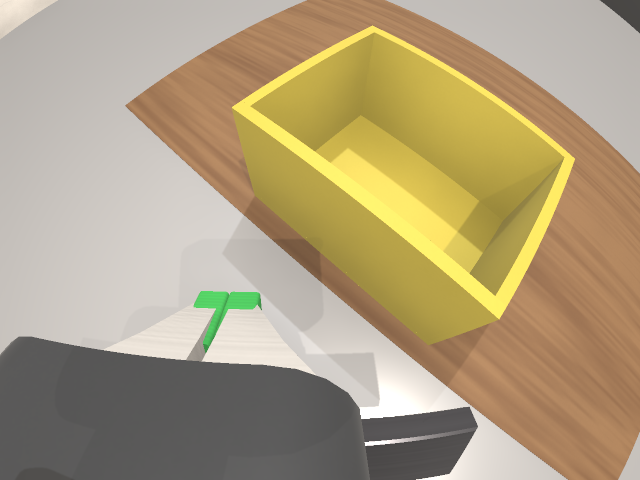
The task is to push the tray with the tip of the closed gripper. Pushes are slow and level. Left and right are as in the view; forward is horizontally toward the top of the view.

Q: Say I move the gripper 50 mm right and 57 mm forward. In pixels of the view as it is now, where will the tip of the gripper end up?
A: [372, 159]

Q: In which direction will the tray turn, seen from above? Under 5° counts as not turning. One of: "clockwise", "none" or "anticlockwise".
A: clockwise
